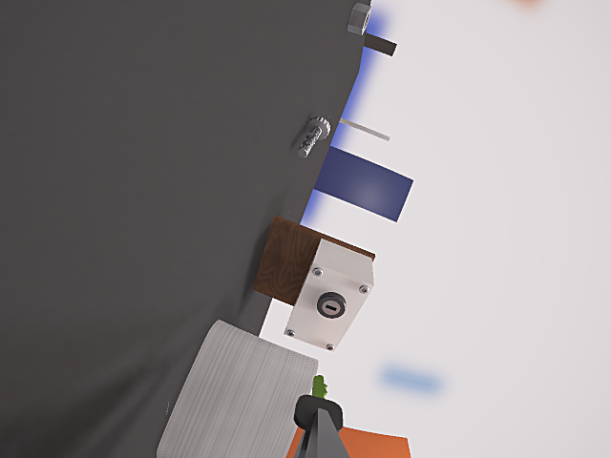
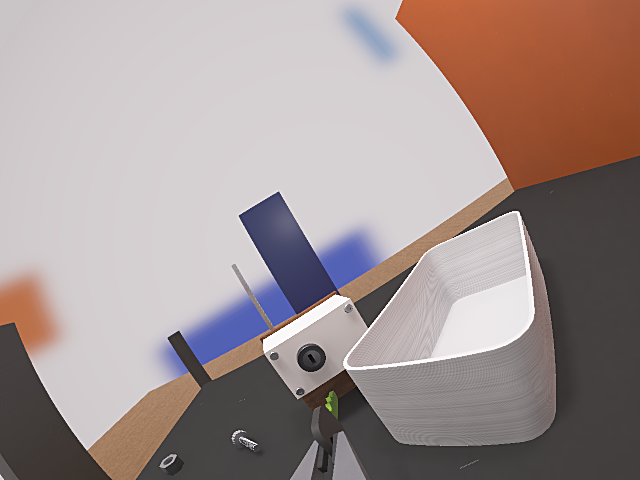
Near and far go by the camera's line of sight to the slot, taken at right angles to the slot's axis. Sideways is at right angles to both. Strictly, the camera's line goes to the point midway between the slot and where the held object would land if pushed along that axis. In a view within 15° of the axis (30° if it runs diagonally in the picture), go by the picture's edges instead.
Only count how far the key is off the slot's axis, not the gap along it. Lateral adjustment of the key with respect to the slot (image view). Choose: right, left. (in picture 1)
Left
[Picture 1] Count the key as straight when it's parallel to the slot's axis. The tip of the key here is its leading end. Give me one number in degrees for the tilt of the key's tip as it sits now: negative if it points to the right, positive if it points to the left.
+5°
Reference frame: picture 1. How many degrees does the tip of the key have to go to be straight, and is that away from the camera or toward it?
19°, toward the camera
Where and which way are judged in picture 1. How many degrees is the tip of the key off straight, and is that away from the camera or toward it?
19°, away from the camera
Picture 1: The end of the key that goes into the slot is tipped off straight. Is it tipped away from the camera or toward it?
away
